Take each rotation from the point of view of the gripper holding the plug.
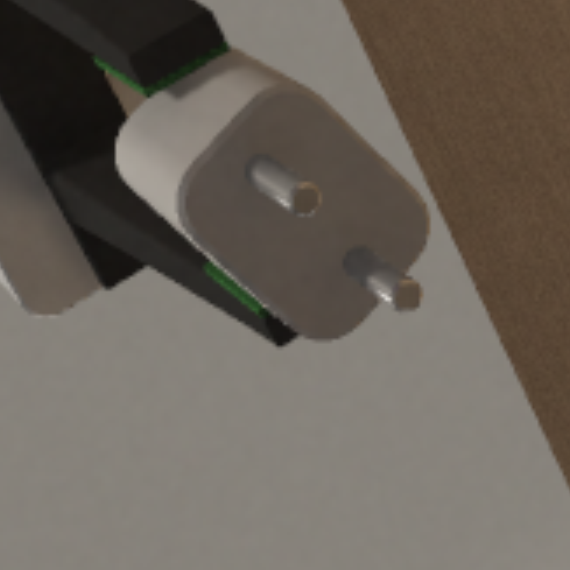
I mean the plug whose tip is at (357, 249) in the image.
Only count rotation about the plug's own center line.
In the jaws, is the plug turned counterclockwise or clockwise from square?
clockwise
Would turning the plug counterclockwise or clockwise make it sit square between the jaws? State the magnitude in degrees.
18 degrees counterclockwise
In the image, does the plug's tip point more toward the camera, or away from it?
toward
